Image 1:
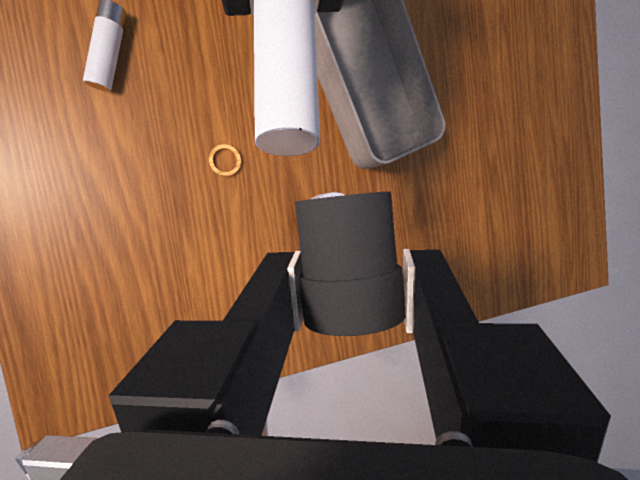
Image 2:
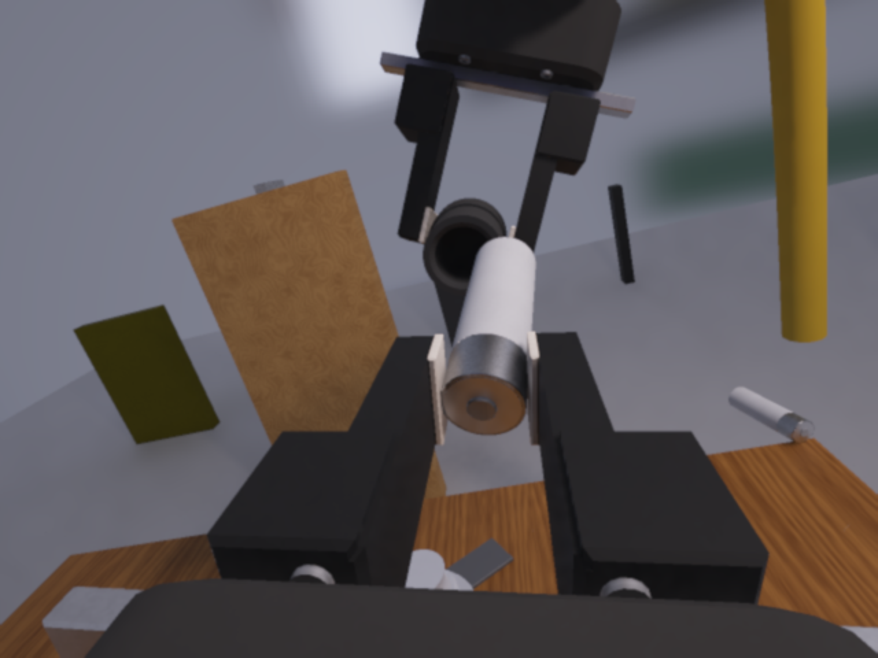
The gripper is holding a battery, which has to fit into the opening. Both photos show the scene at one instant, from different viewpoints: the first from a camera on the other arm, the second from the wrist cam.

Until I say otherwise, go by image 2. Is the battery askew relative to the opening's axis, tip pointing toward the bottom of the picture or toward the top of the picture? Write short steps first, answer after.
Tip at (505, 264)
50 mm back along its center line: (490, 353)
If it were straight, that would be at (507, 312)
The difference has a component of 44.9 px toward the bottom of the picture
At about 3.49 px/mm, that's 44.9 / 3.49 = 12.9 mm
Its back end leans asin(12.9 / 50) = 15° that way, so its tip points toward the top of the picture
Answer: up
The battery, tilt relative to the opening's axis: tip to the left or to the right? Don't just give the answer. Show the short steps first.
Tip at (505, 264)
50 mm back along its center line: (490, 353)
If it were straight, that would be at (507, 312)
The difference has a component of 14.2 px to the left
At about 3.81 px/mm, that's 14.2 / 3.81 = 3.7 mm
Its back end leans asin(3.7 / 50) = 4° that way, so its tip points to the right
Answer: right
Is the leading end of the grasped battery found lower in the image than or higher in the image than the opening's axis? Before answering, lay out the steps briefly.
Tip at (505, 264), opening at (463, 256)
Gap along the axis ≈ 18.9 mm
Pushed straight in, it lands at (504, 252)
Its miss has a component of 5.7 px toward the top of the picture
Scale that way ≈ 2.52 px/mm
Offset = 5.7 / 2.52 = 2.3 mm
Answer: higher
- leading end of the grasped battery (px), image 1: (287, 143)
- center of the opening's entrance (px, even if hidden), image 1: (342, 196)
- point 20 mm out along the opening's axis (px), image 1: (336, 136)
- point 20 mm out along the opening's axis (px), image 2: (458, 269)
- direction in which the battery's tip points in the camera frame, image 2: [0.19, -0.59, 0.78]
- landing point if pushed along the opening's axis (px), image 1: (294, 201)
